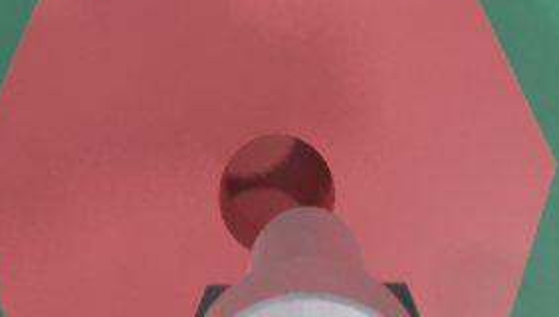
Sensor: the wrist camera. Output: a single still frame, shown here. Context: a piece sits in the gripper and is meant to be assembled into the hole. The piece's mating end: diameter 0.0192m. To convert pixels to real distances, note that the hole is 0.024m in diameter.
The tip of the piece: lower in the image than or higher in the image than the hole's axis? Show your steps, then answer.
Tip at [306, 267], hole at [276, 194]
Gap along the axis ≈ 32.0 mm
Pushed straight in, it lands at [306, 217]
Its miss has a component of 22.9 px down in the image
Scale that way ≈ 5.17 px/mm
Offset = 22.9 / 5.17 = 4.4 mm
=> Lower
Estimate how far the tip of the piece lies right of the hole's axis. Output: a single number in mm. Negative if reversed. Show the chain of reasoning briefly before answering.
Tip at [306, 267], hole at [276, 194]
Gap along the axis ≈ 32.0 mm
Pushed straight in, it lands at [306, 217]
Its miss has a component of 30.0 px right
Scale that way ≈ 4.86 px/mm
Offset = 30.0 / 4.86 = 6.2 mm
=> 6.2
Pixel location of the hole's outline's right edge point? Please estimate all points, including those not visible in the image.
[335, 194]
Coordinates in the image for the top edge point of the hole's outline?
[277, 134]
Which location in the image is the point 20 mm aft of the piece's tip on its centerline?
[306, 311]
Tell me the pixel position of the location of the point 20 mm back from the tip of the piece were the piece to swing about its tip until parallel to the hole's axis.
[306, 311]
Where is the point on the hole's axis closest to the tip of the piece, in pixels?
[270, 239]
